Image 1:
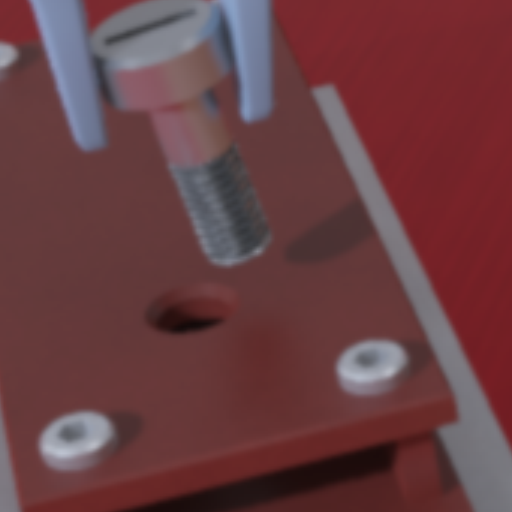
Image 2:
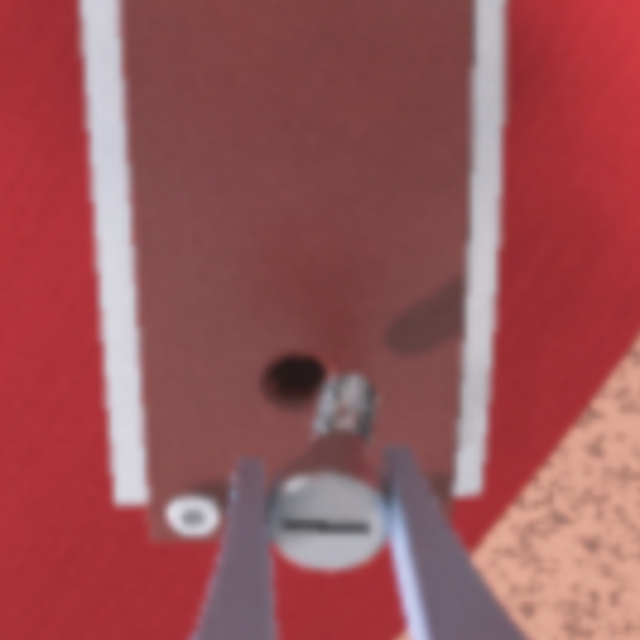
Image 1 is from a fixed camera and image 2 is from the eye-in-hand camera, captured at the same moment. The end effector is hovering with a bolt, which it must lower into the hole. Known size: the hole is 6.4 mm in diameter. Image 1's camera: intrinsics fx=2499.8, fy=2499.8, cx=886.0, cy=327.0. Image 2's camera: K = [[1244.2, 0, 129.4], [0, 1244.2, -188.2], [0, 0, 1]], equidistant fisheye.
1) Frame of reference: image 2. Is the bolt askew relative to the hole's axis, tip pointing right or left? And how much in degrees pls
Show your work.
Tip at (349, 396)
20 mm back along its center line: (328, 511)
If it were straight, that would be at (361, 511)
The difference has a component of 32.5 px left
At about 11.15 px/mm, that's 32.5 / 11.15 = 2.9 mm
Its back end leans asin(2.9 / 20) = 8° that way, so its tip points right
So: 8° right
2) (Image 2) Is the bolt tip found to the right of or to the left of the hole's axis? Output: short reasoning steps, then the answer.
Tip at (349, 396), hole at (298, 381)
Gap along the axis ≈ 4.5 mm
Pushed straight in, it lands at (347, 374)
Its miss has a component of 48.7 px right
Scale that way ≈ 9.35 px/mm
Offset = 48.7 / 9.35 = 5.2 mm
So: Right
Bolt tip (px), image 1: (240, 246)
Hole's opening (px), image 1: (192, 308)
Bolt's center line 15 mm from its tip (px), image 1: (181, 102)
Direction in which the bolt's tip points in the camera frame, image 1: [0.18, 0.79, 0.58]
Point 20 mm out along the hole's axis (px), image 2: (302, 491)
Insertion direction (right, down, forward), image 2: [0.10, -0.10, 0.99]
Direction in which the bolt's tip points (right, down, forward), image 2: [0.25, -0.11, 0.96]
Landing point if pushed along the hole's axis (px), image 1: (249, 290)
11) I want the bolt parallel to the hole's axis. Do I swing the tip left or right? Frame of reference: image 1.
Left
